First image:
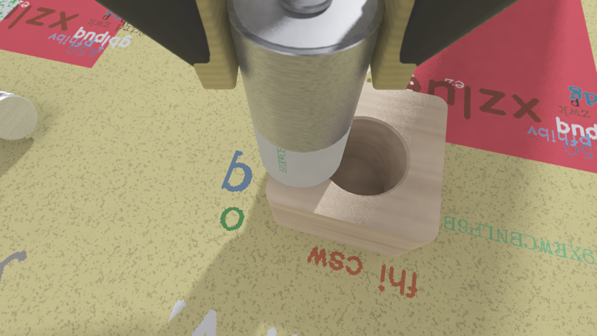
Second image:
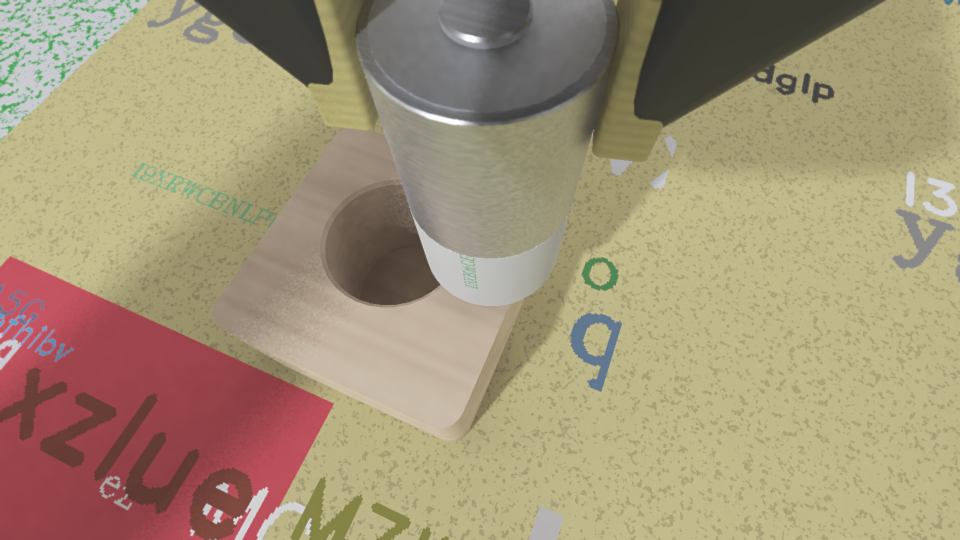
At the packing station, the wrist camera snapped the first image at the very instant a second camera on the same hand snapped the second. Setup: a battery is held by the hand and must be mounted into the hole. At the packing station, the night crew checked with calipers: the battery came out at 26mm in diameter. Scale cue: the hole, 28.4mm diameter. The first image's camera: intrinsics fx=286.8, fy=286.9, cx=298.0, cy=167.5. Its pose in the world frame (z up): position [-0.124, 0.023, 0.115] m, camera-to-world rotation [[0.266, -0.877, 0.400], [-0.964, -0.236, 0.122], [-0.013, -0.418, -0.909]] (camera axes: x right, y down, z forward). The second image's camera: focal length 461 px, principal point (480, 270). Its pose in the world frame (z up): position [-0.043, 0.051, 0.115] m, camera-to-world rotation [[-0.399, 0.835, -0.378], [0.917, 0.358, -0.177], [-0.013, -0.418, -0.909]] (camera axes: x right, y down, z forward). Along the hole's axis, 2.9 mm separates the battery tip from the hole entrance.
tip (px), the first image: (301, 150)
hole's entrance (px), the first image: (364, 154)
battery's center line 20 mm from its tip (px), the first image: (302, 111)
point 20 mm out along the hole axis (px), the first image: (378, 118)
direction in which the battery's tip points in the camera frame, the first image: [-0.01, 0.44, 0.90]
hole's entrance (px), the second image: (392, 239)
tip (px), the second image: (491, 244)
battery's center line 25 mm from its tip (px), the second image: (489, 169)
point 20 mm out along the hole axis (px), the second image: (370, 182)
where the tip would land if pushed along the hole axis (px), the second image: (491, 251)
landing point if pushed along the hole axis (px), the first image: (301, 154)
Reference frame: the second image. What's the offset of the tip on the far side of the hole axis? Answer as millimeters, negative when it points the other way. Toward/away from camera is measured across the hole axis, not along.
-7
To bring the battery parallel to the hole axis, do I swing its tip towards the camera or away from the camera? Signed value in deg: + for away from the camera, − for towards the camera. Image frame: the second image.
-1
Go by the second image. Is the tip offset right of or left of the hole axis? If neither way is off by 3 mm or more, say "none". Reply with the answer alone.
right
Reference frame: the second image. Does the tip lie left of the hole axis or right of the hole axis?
right
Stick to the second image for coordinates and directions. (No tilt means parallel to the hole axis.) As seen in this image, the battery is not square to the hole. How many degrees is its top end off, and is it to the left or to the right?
2 degrees, to the left
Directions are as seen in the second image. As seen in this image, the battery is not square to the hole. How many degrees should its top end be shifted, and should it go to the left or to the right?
2 degrees, to the right
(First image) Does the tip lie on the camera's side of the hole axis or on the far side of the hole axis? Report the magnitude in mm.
5 mm to the camera's side
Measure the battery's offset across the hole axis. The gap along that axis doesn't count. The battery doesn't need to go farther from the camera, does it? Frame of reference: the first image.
Yes, it does.
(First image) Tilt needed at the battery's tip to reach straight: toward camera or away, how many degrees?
Away, 2°
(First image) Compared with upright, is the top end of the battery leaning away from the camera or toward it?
away
